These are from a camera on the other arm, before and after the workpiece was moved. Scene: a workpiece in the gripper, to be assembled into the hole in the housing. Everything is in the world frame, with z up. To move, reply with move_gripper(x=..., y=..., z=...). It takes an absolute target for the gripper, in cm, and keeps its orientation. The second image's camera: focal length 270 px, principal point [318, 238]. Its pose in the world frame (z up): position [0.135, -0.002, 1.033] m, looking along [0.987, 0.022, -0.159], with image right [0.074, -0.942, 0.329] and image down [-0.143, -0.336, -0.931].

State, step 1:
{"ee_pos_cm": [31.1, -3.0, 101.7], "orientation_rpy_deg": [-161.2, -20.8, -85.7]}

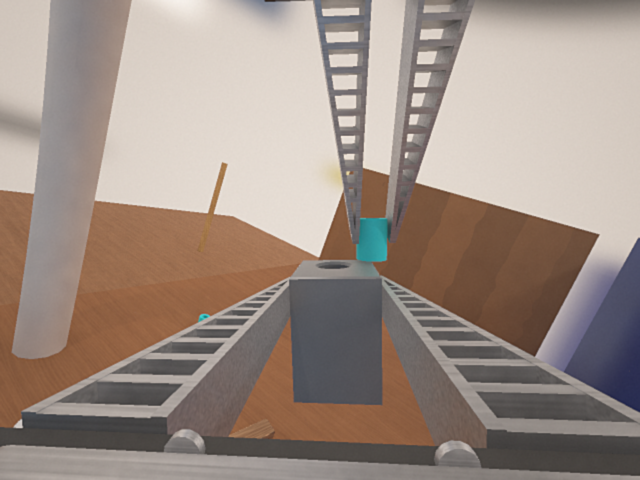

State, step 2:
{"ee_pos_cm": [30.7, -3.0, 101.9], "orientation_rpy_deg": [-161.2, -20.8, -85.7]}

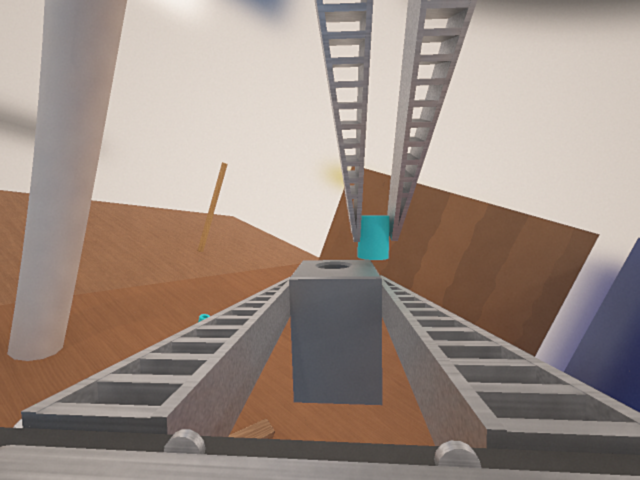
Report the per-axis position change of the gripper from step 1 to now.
[-0.4, 0.0, 0.2]

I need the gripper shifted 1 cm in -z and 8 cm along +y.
move_gripper(x=30.7, y=5.0, z=100.9)
